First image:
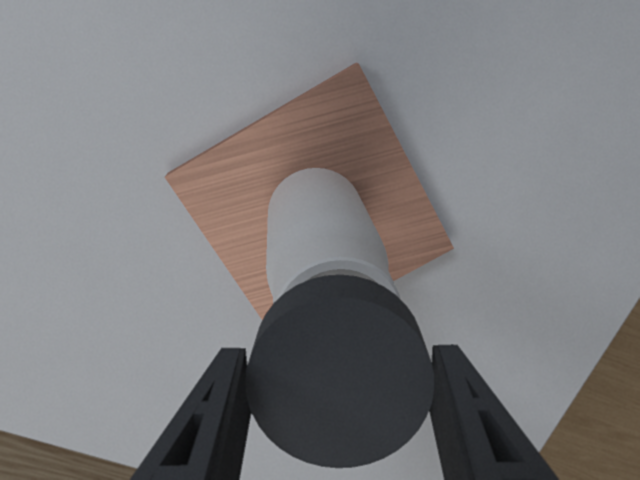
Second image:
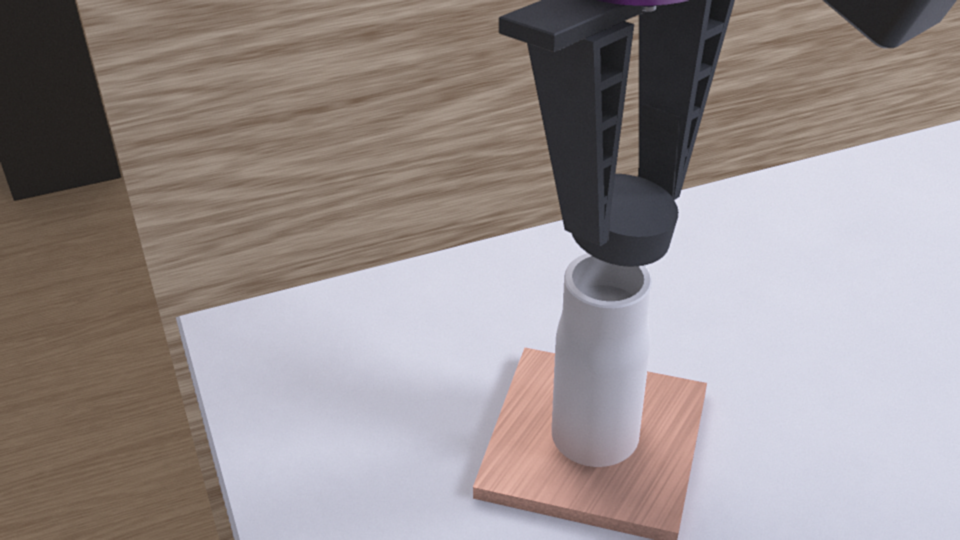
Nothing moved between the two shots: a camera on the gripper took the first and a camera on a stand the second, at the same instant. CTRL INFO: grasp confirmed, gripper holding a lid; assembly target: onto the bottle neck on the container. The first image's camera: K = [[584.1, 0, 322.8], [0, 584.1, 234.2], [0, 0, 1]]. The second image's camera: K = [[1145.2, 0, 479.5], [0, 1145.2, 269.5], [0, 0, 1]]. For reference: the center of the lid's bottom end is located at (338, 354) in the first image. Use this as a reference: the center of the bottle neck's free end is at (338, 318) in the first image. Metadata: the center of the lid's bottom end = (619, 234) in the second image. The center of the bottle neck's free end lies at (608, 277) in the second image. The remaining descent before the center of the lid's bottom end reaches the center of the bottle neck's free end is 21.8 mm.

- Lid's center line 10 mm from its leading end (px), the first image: (339, 375)
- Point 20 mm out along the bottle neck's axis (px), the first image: (347, 358)
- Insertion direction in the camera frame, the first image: [-0.08, -0.33, 0.94]
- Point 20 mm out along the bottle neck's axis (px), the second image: (611, 237)
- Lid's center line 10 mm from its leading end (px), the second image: (625, 213)
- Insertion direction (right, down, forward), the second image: [0.01, 0.76, 0.65]
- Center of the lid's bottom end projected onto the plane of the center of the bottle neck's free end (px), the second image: (616, 277)
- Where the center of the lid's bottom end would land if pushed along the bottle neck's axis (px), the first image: (330, 311)
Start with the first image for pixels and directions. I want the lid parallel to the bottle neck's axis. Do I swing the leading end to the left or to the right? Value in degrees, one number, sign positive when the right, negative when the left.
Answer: -4
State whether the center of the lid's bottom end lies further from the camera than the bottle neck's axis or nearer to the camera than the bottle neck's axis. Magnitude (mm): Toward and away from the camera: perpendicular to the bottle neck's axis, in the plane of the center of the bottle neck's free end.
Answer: Nearer, 3 mm
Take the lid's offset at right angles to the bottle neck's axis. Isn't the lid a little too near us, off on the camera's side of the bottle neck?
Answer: Yes
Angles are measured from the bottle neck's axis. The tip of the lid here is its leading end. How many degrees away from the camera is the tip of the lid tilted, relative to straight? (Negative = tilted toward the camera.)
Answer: 6°
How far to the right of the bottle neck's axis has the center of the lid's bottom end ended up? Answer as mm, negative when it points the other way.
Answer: -2
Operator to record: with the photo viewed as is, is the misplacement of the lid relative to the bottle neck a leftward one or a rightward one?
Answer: Leftward
